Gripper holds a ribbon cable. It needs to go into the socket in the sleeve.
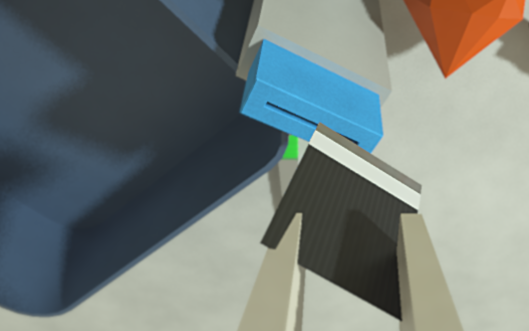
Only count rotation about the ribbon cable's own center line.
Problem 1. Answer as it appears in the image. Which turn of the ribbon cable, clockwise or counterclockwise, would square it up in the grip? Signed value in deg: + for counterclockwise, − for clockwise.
+30
